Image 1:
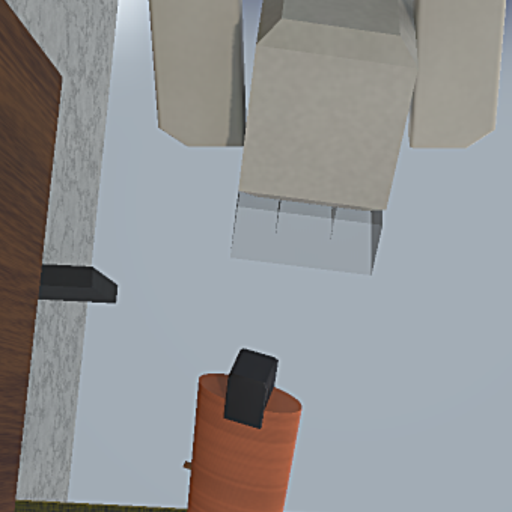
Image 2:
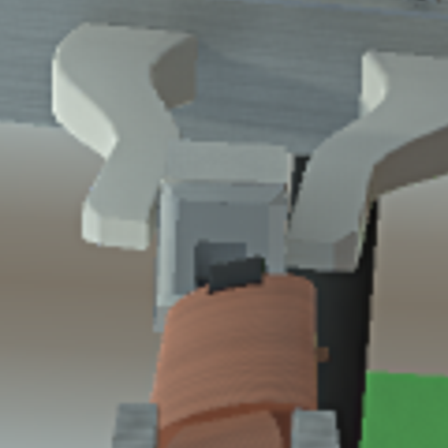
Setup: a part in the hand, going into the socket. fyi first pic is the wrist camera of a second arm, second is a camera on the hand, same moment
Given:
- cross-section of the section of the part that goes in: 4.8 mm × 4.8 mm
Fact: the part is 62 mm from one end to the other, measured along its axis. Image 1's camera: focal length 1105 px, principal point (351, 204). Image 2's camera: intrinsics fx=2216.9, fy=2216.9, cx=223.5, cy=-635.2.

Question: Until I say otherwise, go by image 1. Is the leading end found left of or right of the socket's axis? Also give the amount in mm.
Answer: Left, 2.9 mm
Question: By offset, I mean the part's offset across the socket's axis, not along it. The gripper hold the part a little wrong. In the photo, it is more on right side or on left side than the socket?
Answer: Left side
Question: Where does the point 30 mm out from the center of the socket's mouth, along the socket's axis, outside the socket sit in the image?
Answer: (269, 427)
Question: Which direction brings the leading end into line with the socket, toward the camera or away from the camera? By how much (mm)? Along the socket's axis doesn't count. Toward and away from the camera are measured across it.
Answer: Toward, 7.5 mm
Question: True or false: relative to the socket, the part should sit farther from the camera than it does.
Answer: False
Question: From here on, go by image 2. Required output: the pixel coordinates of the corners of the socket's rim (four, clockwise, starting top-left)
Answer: (195, 241), (247, 243), (245, 297), (193, 294)
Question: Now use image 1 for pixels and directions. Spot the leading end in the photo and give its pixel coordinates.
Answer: (253, 365)
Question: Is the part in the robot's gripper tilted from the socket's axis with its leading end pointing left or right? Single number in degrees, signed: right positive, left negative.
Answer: -1
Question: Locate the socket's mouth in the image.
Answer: (304, 222)
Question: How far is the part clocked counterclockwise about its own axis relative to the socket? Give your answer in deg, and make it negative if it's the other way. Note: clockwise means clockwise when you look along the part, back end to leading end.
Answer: 13
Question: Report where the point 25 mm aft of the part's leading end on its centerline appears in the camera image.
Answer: (236, 492)
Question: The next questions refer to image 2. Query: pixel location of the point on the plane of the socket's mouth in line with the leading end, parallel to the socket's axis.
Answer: (247, 191)
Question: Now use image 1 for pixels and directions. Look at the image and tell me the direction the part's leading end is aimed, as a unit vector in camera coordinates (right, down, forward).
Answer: [0.15, -0.76, -0.63]
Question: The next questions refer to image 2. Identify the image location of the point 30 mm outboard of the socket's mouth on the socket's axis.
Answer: (210, 381)
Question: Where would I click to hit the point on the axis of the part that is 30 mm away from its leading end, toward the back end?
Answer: (232, 405)
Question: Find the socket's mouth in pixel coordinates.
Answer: (220, 269)
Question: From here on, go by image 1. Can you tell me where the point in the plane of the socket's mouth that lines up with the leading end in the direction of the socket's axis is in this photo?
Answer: (282, 171)
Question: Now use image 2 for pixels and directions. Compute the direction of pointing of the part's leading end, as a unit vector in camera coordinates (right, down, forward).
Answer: [0.04, 0.11, 0.99]
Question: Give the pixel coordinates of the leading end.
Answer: (242, 285)
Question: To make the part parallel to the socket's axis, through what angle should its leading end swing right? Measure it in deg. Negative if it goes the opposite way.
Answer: -1
